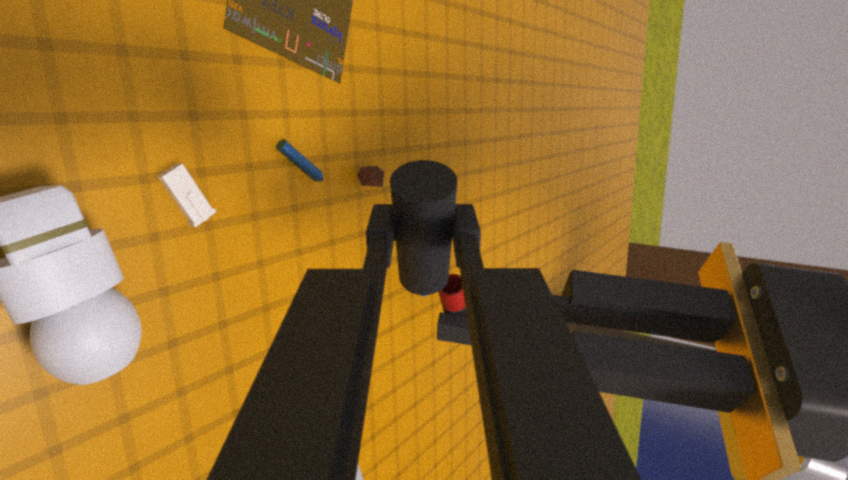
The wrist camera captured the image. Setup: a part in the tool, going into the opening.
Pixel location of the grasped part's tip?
(423, 291)
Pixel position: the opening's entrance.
(451, 284)
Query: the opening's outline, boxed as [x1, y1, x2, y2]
[439, 275, 462, 293]
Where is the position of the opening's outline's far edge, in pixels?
(448, 276)
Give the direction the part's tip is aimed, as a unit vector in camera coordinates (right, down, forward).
[0.00, 0.69, 0.72]
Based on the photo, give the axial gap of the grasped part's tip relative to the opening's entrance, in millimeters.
8.5 mm
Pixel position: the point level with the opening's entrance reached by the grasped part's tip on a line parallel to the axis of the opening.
(427, 304)
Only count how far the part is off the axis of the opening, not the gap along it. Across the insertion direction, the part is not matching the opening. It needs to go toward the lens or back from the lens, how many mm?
Back from the lens, 6.6 mm.
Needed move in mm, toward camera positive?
-6.6 mm
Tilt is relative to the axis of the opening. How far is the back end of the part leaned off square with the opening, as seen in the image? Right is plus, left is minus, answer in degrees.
11°
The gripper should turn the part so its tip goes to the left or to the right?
So the tip goes to the right.
